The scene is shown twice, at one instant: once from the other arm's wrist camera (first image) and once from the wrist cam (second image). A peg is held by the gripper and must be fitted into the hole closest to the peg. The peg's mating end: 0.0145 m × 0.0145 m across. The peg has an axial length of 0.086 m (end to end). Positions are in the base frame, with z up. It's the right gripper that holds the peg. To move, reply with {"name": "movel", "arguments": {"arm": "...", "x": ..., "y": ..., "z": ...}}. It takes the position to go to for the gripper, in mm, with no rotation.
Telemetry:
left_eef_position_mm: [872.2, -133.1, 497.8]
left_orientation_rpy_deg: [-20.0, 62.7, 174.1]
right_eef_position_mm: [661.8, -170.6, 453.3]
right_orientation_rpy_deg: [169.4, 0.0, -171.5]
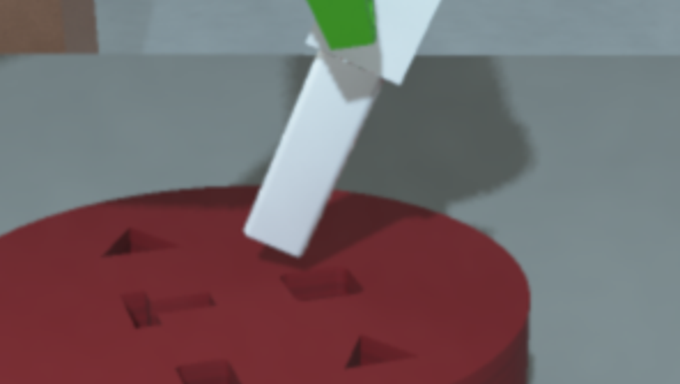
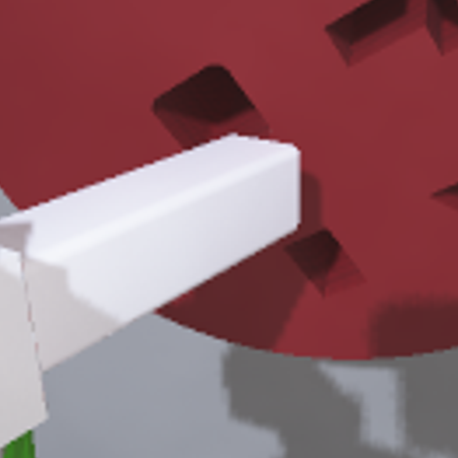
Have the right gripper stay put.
{"name": "movel", "arguments": {"arm": "right", "x": 661.8, "y": -170.6, "z": 453.3}}
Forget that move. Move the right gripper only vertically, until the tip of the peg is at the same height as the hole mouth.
{"name": "movel", "arguments": {"arm": "right", "x": 661.8, "y": -170.6, "z": 442.0}}
